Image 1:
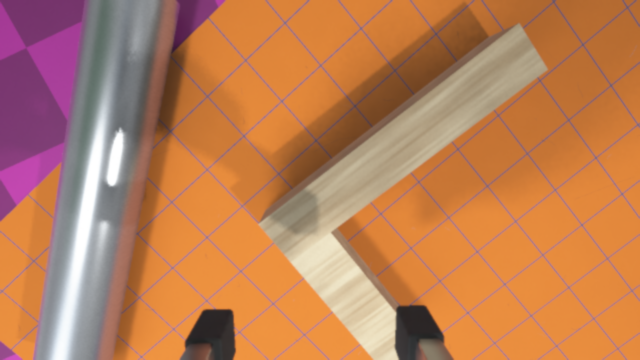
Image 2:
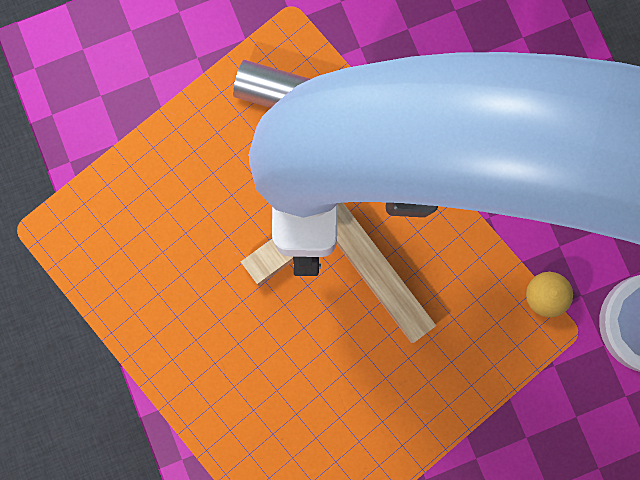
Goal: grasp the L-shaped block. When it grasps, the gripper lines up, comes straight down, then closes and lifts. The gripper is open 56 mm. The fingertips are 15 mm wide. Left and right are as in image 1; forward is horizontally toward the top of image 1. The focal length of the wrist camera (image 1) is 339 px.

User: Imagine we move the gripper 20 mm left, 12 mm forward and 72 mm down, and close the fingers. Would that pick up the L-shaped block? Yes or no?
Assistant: No

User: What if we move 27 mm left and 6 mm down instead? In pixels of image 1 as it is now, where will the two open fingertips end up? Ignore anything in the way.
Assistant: [163, 322] and [317, 319]

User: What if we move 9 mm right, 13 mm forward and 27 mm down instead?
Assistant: [268, 262] and [401, 260]

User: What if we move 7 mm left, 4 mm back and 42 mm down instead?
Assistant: [240, 283] and [358, 281]
